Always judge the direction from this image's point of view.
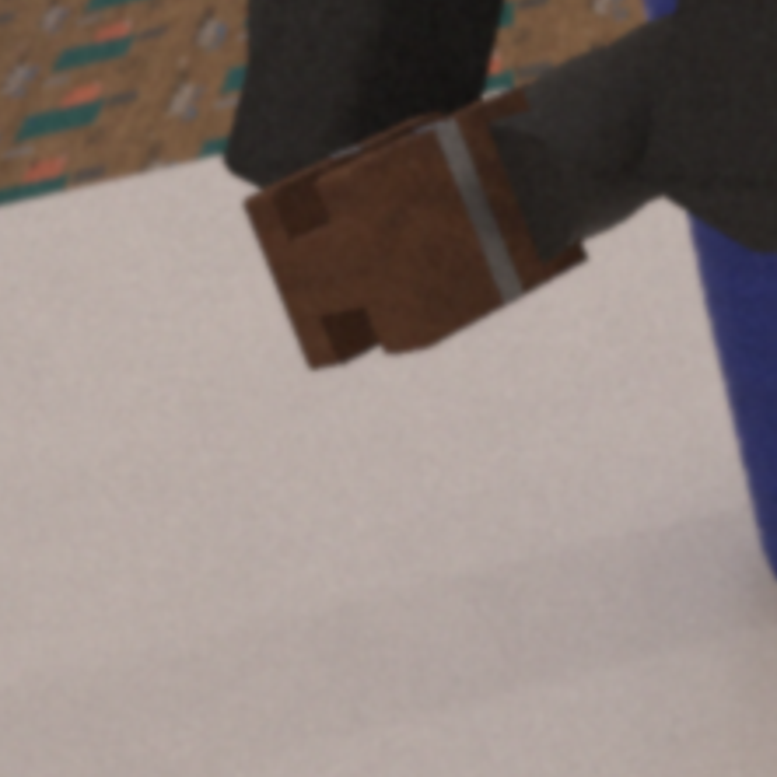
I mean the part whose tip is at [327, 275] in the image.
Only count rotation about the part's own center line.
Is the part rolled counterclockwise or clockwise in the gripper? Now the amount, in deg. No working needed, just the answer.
counterclockwise, 15 degrees
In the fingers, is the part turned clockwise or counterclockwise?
counterclockwise
